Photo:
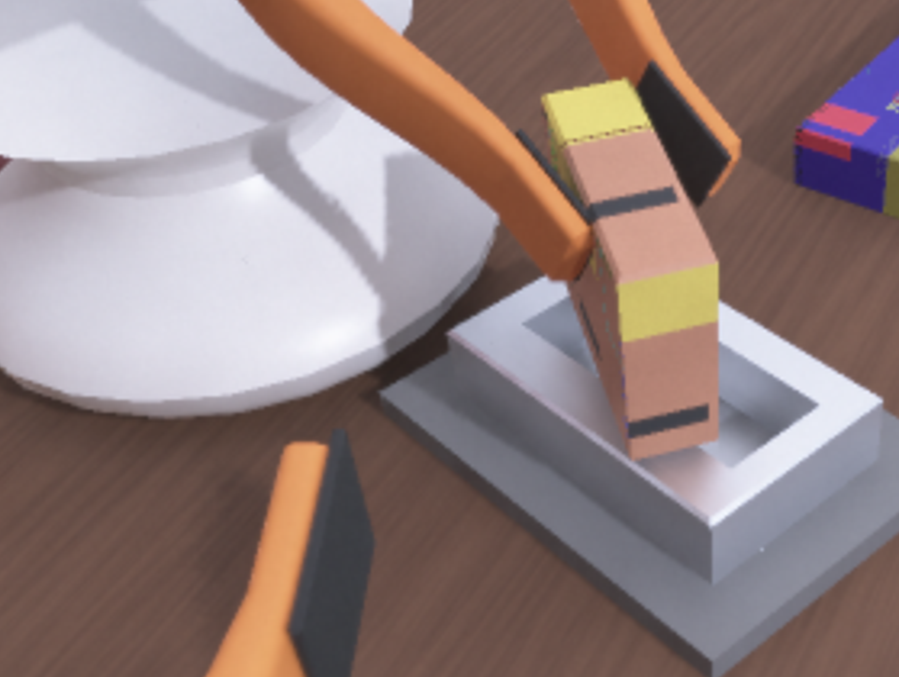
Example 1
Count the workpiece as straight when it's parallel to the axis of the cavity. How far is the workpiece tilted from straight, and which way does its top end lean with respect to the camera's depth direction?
4 degrees, top end toward the camera
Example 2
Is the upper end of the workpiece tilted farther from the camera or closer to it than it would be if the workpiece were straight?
closer
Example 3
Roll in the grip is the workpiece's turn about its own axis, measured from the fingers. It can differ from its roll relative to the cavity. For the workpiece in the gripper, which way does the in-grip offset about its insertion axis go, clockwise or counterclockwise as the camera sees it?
clockwise
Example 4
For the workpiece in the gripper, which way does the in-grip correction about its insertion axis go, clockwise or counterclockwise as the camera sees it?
counterclockwise
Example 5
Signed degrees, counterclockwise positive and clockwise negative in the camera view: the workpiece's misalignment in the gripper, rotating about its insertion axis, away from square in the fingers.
-28°
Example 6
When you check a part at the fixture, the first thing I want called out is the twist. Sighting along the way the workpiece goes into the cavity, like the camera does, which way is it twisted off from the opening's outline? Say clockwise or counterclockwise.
clockwise
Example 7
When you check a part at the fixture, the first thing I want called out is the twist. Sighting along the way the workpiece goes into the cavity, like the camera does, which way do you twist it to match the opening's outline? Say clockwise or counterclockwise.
counterclockwise
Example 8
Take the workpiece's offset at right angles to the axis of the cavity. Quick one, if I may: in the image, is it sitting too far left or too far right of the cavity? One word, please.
left
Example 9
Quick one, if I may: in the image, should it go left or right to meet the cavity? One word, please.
right
